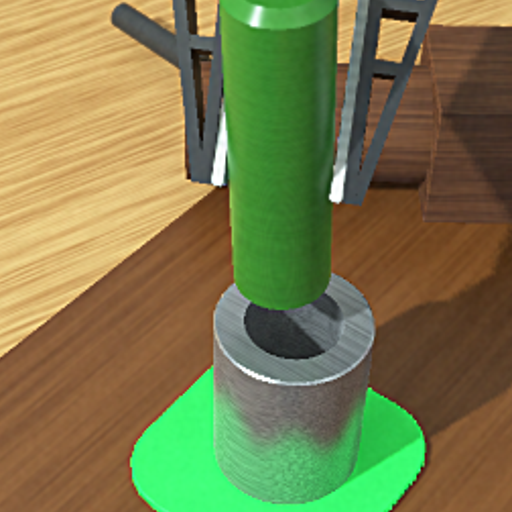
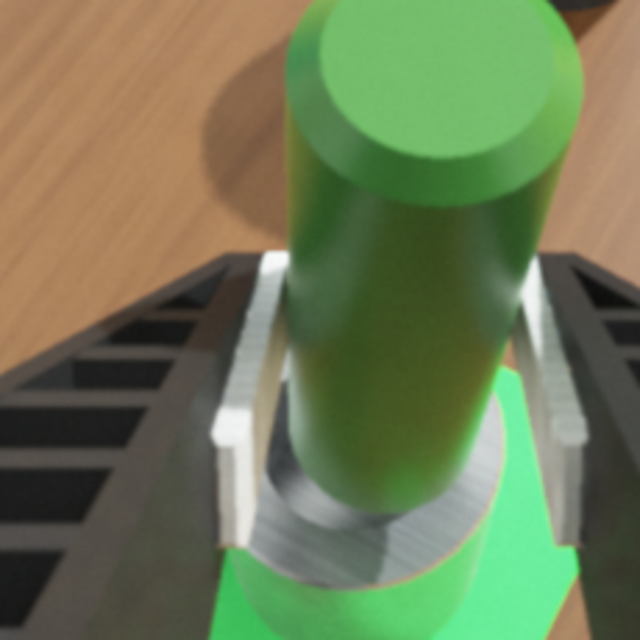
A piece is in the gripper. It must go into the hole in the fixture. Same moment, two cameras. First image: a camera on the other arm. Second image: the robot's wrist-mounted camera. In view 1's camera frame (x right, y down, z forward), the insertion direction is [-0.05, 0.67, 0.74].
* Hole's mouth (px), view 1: [294, 321]
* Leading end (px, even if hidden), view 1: [282, 281]
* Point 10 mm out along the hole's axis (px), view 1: [296, 281]
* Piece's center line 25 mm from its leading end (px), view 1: [281, 171]
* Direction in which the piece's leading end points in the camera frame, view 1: [0.00, 0.65, 0.76]
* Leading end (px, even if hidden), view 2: [382, 428]
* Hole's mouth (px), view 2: [353, 437]
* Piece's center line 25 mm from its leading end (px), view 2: [399, 313]
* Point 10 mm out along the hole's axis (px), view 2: [352, 401]
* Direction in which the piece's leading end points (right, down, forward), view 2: [-0.06, 0.47, 0.88]
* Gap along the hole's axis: 8 mm
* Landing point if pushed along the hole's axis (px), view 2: [382, 455]
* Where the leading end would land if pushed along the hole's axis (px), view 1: [280, 312]
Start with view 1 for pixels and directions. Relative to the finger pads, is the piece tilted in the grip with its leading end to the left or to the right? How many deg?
Right, 3.4°
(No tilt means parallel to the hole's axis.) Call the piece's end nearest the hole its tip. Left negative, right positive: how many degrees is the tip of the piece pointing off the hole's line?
2.5°
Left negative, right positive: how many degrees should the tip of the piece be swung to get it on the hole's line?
-2.5°
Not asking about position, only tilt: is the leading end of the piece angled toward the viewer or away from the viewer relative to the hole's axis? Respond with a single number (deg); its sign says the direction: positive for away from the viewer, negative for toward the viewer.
1.0
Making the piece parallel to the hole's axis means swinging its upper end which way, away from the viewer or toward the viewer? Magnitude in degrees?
Away, 1.0°
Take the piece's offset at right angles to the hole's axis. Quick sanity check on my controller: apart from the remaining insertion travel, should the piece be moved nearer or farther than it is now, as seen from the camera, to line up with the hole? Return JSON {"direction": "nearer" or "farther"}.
{"direction": "nearer"}
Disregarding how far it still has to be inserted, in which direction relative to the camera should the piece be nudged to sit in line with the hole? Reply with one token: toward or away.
toward
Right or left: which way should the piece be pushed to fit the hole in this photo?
It should be pushed to the right.
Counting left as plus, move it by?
-2 mm
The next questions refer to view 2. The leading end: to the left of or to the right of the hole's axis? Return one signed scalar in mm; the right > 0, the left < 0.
3
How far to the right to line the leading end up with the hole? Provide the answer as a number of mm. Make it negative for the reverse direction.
-3
